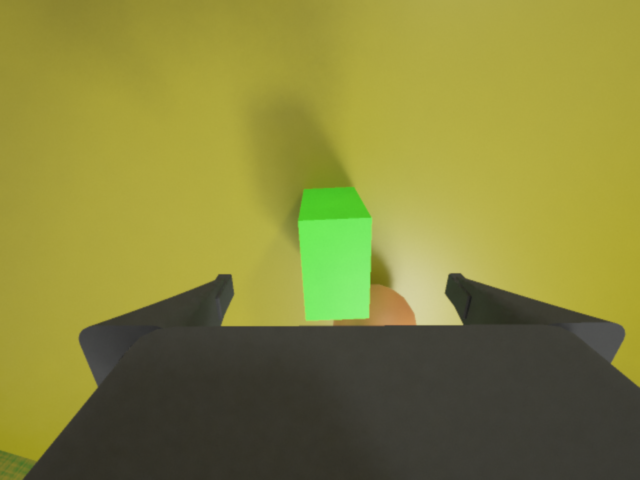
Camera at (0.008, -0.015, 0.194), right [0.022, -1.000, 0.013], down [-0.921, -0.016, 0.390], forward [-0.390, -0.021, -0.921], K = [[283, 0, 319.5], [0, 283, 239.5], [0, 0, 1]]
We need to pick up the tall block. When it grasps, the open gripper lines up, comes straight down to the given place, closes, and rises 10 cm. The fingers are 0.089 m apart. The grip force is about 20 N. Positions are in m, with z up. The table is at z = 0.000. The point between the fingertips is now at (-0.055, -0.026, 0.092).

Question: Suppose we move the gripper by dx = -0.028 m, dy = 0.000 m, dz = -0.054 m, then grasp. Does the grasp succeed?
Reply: Yes.

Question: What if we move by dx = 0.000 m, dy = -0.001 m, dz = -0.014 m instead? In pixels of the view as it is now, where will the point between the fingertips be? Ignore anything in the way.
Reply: (339, 267)

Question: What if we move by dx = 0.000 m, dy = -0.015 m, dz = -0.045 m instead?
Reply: (360, 242)
